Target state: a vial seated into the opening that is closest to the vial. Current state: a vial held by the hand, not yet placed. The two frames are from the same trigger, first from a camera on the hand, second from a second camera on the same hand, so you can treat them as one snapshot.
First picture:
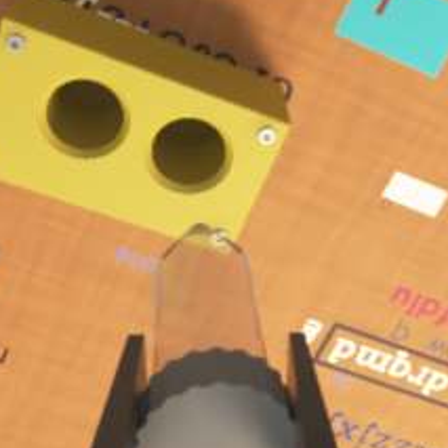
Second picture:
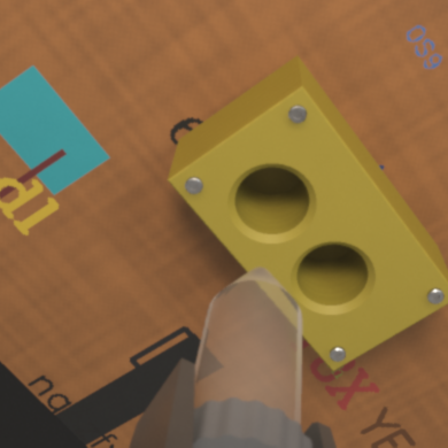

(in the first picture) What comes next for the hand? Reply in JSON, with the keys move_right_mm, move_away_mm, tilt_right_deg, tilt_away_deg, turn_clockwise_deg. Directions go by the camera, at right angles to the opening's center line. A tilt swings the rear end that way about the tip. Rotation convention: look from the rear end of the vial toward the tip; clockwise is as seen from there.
{"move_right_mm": -3.7, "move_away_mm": 0.5, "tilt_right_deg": -3, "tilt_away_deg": 2, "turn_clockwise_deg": 0}
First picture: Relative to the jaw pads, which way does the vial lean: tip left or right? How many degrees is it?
4° left
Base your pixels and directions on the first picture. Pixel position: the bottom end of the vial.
(200, 232)
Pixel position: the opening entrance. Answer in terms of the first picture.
(188, 154)
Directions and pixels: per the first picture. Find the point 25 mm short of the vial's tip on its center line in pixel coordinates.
(204, 293)
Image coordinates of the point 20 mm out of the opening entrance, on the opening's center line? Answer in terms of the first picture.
(186, 188)
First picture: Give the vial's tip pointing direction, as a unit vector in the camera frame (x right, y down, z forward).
[-0.11, -0.37, 0.92]
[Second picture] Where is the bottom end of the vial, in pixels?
(259, 276)
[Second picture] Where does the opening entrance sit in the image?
(272, 204)
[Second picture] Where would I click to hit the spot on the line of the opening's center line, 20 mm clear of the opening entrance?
(272, 237)
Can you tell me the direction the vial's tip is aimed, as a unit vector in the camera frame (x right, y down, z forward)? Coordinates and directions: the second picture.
[0.04, -0.40, 0.92]
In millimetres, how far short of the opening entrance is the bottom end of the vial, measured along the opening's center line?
42.3 mm
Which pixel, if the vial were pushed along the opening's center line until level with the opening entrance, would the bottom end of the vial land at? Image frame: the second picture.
(260, 199)
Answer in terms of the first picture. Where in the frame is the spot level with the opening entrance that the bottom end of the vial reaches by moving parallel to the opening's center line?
(201, 153)
